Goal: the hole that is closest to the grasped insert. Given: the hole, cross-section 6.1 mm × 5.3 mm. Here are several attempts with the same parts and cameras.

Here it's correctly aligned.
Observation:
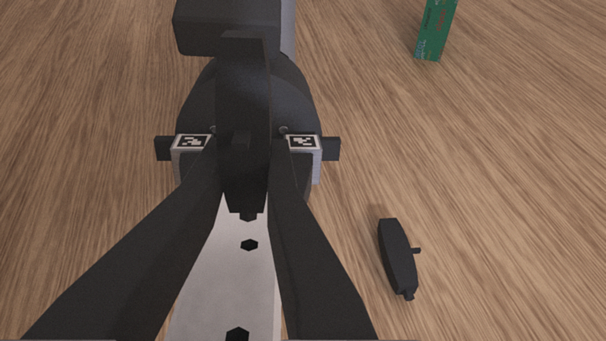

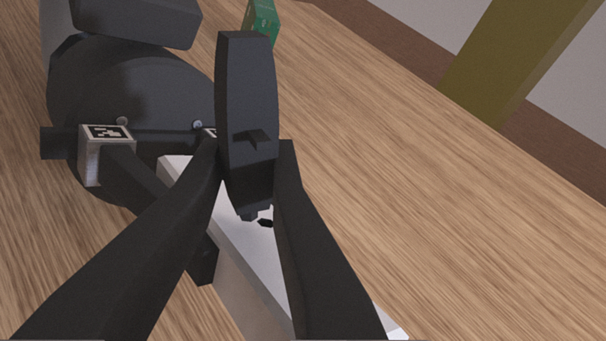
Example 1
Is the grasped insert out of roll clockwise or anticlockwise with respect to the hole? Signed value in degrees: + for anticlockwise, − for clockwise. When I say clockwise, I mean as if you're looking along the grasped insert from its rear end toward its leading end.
-11
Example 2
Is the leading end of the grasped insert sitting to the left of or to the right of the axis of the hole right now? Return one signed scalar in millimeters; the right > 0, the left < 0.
-5.5
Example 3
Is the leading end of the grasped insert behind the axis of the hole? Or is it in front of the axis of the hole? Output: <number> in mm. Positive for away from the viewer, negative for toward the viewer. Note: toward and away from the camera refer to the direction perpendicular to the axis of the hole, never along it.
-4.2
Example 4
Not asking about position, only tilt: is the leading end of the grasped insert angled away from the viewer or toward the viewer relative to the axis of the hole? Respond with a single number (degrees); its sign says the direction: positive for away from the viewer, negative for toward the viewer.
8

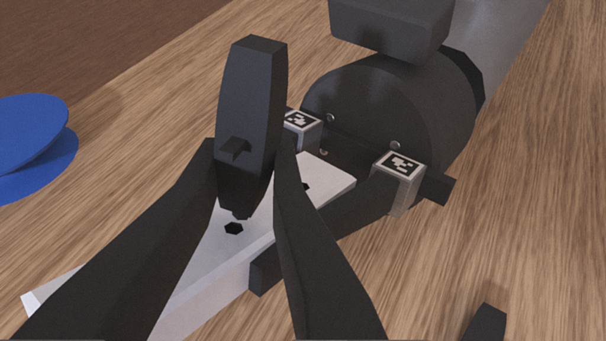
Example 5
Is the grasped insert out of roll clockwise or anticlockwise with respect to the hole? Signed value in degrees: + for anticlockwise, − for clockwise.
23
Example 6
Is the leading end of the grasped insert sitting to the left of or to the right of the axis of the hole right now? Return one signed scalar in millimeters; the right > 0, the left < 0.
1.9
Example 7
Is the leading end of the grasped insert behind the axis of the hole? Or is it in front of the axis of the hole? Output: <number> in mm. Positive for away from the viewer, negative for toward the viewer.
2.1
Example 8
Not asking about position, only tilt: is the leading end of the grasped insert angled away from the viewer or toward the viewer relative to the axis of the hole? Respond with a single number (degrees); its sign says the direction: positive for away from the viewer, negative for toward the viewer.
2

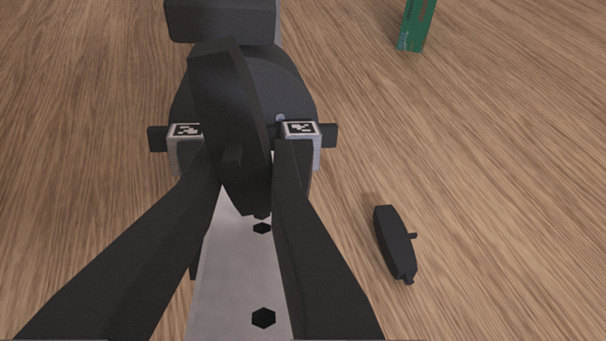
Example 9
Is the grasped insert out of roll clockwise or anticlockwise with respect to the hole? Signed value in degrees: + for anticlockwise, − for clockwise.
-4
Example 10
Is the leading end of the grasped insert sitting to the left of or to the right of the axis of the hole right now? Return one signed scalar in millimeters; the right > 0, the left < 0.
0.2
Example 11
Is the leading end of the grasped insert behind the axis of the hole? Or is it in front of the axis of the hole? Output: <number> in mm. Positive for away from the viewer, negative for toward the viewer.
2.2
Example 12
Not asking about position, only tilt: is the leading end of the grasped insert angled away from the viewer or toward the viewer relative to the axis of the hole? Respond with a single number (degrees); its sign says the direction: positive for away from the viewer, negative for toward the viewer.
7

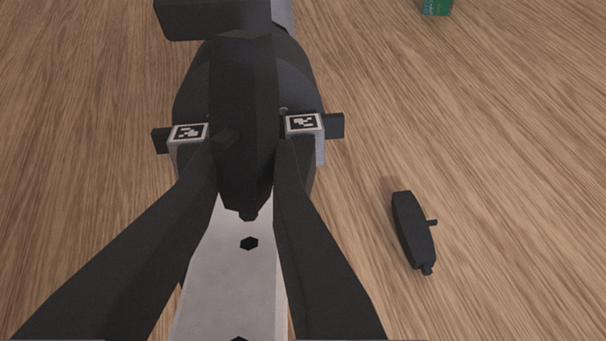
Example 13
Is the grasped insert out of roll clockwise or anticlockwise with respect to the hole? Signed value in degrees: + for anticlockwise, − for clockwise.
-21
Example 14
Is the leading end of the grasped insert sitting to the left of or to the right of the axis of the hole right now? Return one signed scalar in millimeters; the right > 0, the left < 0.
1.1
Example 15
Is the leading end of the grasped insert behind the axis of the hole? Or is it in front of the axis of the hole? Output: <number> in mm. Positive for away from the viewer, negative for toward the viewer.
3.9
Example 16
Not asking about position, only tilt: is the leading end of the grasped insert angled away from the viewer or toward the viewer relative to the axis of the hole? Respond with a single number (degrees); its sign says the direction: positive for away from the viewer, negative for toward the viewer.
-4

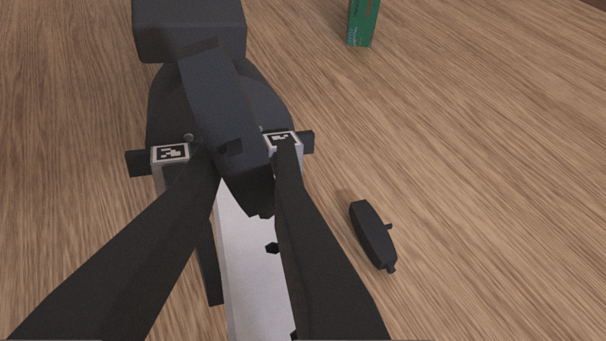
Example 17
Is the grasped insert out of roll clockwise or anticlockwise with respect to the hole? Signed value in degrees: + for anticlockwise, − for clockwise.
-3
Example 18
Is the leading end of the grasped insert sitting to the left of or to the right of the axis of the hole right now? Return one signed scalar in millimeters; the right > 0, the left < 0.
-1.6
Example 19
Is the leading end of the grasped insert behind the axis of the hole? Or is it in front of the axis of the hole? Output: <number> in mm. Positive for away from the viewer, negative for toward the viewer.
0.9
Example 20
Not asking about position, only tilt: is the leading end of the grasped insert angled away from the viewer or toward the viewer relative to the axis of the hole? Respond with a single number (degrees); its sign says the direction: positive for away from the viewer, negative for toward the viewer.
5

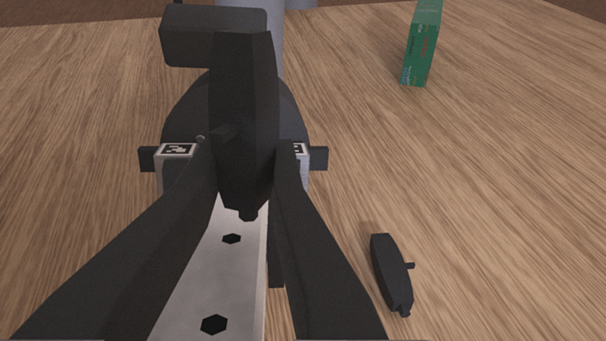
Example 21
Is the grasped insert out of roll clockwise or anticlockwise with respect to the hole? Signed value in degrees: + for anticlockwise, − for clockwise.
-23
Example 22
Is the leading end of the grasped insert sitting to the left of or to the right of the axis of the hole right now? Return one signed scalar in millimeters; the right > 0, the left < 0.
5.0
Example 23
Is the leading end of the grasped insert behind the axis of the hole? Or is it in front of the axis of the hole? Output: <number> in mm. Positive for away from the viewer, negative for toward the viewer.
2.0
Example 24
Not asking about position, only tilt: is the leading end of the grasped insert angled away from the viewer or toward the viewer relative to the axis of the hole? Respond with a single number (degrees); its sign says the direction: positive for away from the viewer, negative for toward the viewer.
3

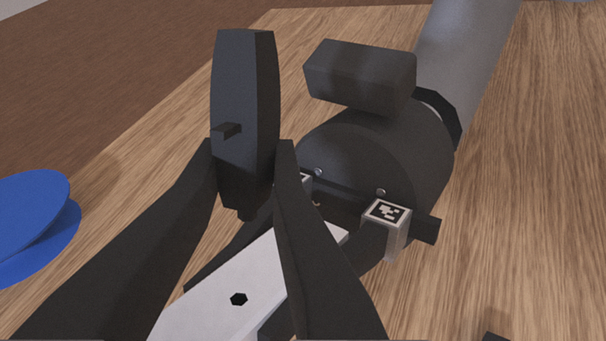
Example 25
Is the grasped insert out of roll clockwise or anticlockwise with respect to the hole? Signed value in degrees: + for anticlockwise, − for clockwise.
15
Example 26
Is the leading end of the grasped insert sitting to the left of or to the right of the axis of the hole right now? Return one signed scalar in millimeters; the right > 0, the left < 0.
3.4
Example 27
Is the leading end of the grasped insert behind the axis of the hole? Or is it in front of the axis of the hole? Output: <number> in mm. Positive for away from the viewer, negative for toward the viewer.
2.1
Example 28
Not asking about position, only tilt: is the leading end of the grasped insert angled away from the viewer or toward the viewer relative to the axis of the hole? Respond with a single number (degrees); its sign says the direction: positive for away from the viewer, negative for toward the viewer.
-4
